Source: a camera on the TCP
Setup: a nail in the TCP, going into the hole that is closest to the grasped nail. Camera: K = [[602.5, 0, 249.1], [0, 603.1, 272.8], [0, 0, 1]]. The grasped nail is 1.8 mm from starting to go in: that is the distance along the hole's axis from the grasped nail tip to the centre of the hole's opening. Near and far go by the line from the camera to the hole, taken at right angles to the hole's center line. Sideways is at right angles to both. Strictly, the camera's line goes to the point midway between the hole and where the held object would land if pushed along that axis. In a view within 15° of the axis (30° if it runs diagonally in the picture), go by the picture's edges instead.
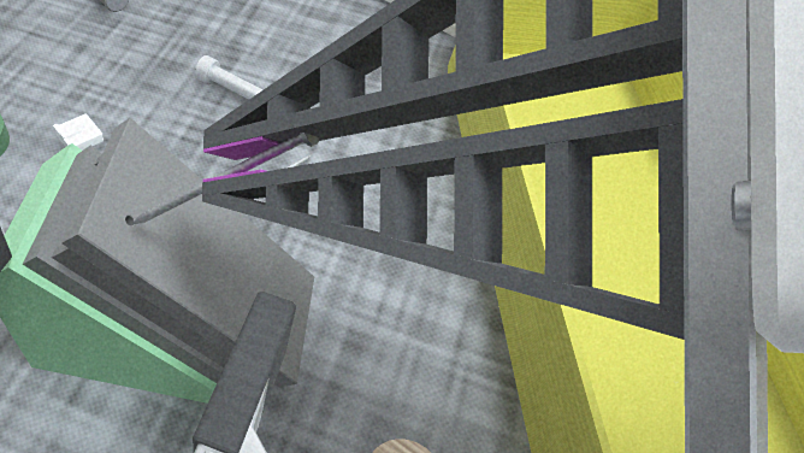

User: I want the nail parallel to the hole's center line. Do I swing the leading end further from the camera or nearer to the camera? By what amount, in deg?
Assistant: 0.0°
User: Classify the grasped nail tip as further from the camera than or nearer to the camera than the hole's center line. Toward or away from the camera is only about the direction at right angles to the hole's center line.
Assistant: nearer
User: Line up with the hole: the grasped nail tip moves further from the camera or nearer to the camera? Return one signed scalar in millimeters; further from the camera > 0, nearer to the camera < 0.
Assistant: 1.3
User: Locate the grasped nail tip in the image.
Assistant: (133, 223)
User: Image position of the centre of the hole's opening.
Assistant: (130, 220)
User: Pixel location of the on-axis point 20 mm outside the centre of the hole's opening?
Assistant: (182, 193)
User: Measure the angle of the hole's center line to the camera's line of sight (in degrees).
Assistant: 42.0°
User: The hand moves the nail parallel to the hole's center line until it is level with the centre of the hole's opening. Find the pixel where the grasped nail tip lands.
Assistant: (128, 225)
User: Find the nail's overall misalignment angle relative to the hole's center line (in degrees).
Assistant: 0.0°
